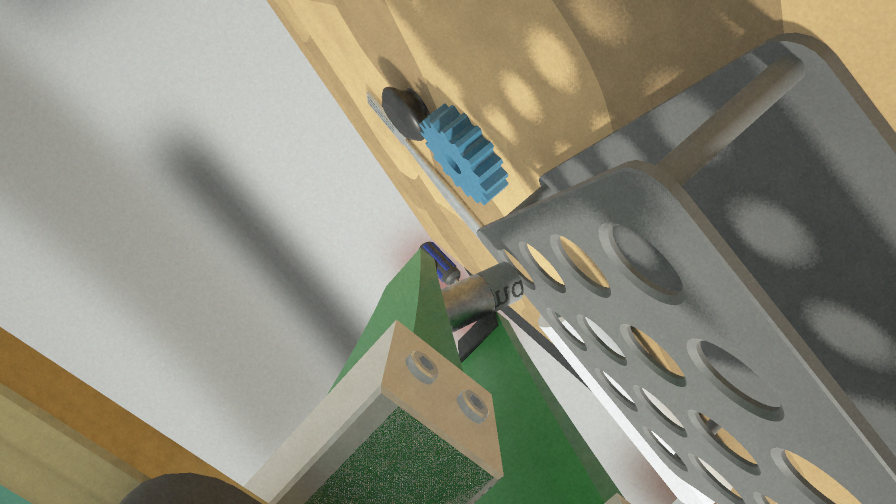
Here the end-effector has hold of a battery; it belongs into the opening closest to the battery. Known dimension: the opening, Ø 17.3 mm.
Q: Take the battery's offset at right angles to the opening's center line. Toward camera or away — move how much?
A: 5.5 mm away from the camera.
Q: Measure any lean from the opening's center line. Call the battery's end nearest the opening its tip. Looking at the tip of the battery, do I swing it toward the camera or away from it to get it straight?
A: Toward
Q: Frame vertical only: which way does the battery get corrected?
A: Toward the top
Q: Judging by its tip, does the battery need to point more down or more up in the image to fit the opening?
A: up
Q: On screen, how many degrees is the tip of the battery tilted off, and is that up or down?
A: 14°, down
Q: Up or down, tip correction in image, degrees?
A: Up 14°
